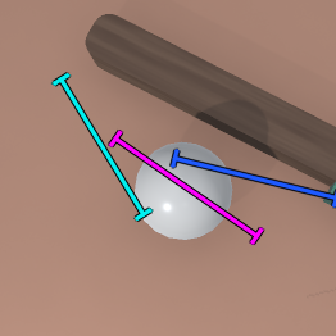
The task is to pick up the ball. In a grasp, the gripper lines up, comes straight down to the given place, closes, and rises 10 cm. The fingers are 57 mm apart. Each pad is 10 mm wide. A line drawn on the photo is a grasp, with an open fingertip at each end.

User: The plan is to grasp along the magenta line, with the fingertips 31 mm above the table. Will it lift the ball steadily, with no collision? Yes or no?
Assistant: No
